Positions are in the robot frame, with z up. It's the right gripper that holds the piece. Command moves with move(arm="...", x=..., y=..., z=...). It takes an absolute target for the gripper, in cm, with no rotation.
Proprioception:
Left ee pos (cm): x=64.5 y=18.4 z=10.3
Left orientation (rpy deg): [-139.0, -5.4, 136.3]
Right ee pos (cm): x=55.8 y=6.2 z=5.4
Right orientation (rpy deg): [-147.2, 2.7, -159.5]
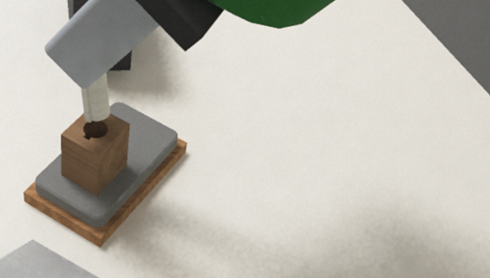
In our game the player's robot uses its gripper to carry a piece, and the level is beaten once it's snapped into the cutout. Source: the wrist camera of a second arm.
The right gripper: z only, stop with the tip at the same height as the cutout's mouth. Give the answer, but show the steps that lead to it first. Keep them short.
Now at x=55.8 y=6.2 z=5.4
Move by x=0.0 y=0.0 z=-0.4
x: 55.8 + 0.0 = 55.8
y: 6.2 + 0.0 = 6.2
z: 5.4 - 0.4 = 5.0
Final answer: move(arm="right", x=55.8, y=6.2, z=5.0)
